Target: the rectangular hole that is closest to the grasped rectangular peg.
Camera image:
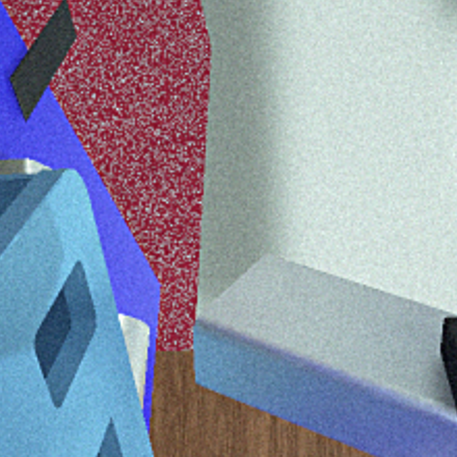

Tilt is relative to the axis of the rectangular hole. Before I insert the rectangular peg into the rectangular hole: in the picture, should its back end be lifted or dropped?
Lifted

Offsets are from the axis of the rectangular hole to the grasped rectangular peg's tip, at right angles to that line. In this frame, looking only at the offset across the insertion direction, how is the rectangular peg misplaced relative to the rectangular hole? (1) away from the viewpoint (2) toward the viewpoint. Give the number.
1

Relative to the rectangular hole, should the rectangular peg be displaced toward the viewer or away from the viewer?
Toward the viewer

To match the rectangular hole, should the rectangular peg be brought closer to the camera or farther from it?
Closer

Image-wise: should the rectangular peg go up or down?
Down

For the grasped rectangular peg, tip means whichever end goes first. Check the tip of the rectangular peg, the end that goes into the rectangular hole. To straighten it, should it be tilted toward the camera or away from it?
Toward the camera

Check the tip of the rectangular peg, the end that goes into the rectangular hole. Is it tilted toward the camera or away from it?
Away from it

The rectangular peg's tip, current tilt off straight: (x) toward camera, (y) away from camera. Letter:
y
